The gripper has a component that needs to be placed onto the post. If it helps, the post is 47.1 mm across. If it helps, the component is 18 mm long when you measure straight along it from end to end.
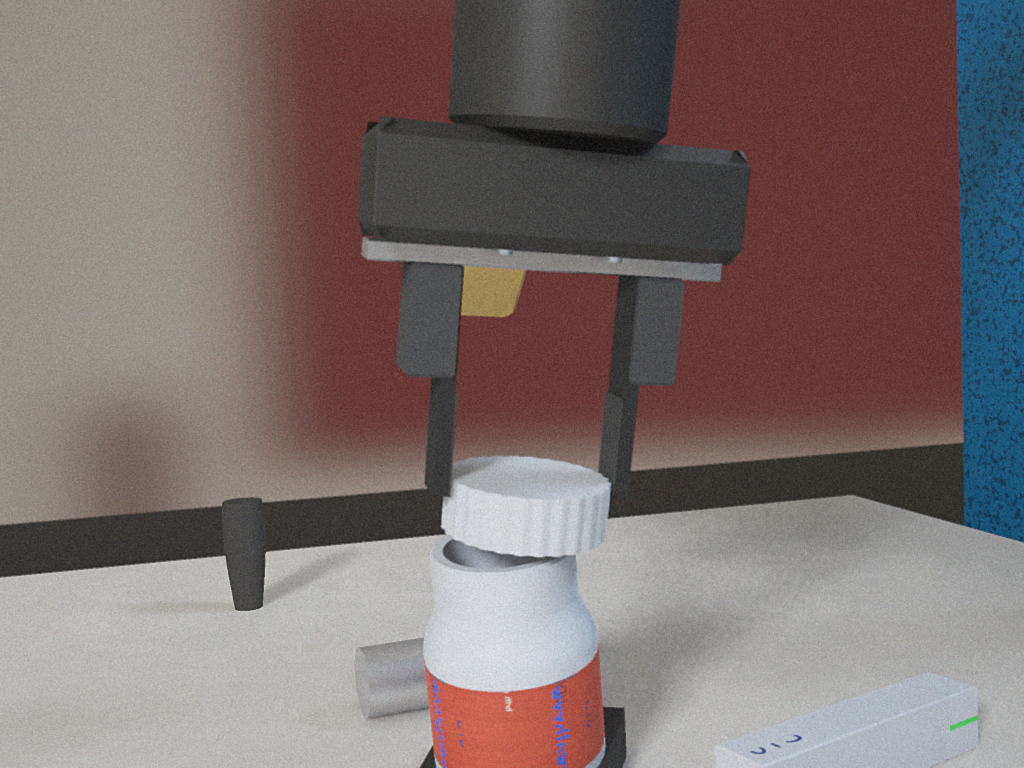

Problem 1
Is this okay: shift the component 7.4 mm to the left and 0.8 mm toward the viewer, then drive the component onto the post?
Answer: Not yet. Swing the component's tail end 9.3° to the left and 2.2° toward the viewer, pivoting on its leading end. Then make that move, and slide it straight on.

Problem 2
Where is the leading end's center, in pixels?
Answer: (523, 529)

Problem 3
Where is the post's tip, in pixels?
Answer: (501, 545)

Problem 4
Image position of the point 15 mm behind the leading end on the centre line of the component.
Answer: (527, 484)

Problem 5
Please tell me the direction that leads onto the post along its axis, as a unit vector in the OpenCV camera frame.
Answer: [0.08, 0.97, 0.21]

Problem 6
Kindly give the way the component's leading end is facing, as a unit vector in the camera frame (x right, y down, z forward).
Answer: [-0.08, 0.98, 0.17]

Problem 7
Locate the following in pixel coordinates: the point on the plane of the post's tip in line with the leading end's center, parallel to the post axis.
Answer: (524, 542)

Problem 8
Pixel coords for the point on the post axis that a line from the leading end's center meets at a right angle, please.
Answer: (500, 532)

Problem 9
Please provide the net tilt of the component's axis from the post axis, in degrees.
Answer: 9.5°
